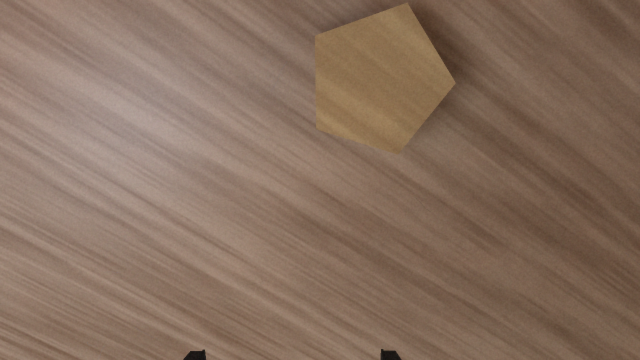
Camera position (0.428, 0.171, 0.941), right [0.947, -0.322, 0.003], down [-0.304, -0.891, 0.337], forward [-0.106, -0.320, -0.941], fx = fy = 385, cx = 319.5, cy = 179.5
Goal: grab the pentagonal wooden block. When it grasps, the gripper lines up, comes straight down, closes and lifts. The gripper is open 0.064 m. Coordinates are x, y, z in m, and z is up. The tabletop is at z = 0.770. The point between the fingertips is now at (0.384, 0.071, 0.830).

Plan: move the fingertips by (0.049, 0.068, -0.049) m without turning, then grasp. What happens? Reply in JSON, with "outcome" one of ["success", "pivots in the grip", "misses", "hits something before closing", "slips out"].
{"outcome": "success"}
